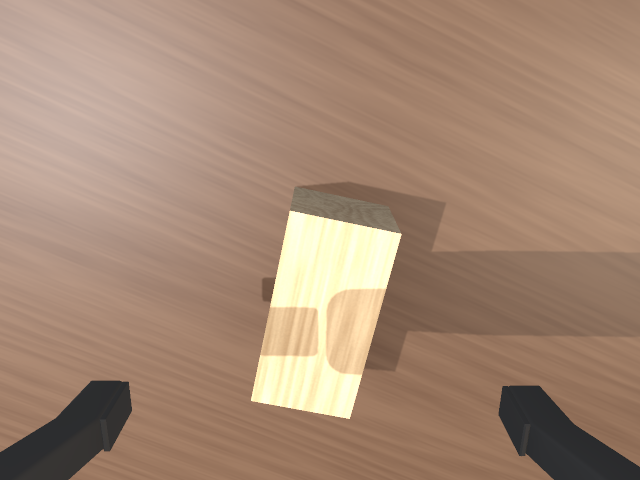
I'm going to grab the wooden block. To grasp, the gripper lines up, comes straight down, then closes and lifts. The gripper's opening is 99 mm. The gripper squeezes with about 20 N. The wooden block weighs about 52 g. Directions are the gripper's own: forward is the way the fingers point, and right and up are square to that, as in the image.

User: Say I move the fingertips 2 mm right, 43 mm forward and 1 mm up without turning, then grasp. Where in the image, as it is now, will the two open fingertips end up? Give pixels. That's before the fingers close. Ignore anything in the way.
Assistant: [179, 319] and [465, 322]

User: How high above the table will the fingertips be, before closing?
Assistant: 28 mm

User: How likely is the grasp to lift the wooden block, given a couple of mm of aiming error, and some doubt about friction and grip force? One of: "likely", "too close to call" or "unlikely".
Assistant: likely
